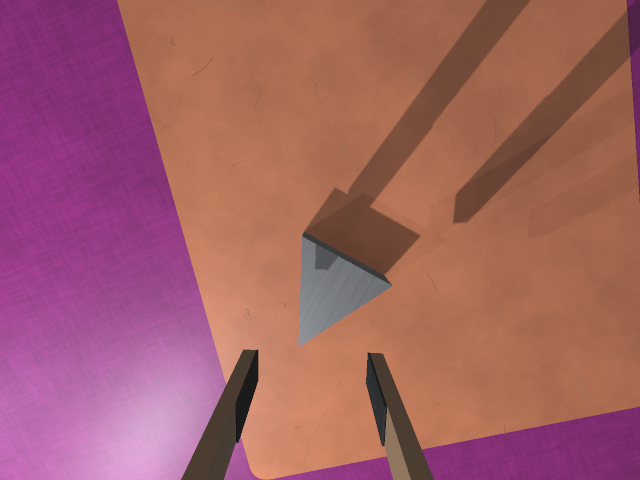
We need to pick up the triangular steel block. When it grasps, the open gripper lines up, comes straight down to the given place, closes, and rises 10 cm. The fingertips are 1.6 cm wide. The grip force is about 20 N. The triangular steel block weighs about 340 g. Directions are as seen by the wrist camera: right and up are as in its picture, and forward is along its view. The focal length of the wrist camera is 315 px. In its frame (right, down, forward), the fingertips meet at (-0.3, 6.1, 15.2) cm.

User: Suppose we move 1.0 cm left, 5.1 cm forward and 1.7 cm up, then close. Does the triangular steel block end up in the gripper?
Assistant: No.

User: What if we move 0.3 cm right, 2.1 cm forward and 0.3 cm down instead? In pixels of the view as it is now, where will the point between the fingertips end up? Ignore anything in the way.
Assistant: (318, 355)

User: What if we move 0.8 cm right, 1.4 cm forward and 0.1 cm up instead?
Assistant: (327, 354)

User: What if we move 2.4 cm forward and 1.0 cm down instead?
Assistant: (313, 366)

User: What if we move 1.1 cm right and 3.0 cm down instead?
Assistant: (336, 428)
